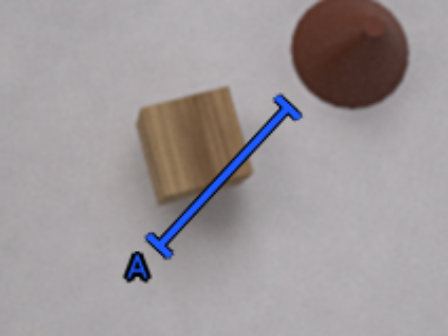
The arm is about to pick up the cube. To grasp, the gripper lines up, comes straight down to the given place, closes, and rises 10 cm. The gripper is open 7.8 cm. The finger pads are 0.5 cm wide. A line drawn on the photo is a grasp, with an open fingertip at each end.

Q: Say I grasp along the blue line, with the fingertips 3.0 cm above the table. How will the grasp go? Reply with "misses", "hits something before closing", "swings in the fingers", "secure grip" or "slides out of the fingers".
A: slides out of the fingers
